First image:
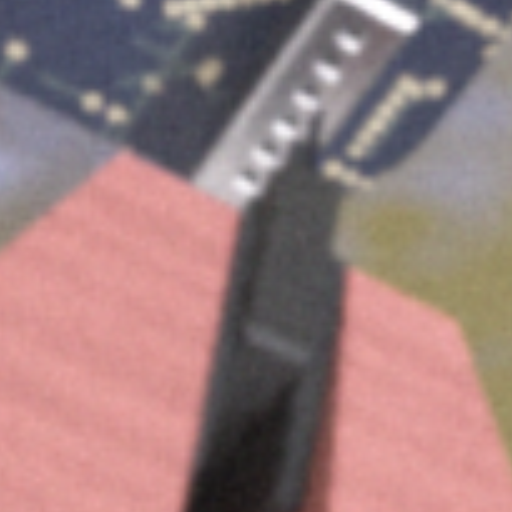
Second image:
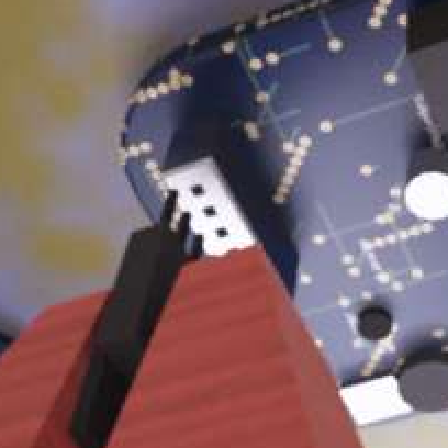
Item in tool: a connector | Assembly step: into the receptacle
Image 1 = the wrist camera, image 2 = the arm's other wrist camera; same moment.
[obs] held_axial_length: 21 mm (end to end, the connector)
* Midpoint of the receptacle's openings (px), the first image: (299, 109)
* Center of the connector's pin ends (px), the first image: (264, 185)
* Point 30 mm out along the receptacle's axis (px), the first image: (209, 481)
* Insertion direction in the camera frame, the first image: [-0.01, -0.49, 0.87]
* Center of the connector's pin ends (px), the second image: (206, 246)
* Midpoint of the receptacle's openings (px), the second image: (227, 243)
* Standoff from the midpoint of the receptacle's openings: 4.3 mm
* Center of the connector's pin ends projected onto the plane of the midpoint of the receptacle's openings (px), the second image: (213, 218)
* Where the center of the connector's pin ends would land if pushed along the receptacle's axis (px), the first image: (274, 143)

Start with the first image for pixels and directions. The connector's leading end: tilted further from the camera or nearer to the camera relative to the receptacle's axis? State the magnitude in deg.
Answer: 0 degrees

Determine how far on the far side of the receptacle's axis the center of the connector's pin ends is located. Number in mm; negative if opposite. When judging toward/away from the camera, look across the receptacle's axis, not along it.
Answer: 2.9

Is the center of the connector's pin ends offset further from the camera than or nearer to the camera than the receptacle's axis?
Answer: Further
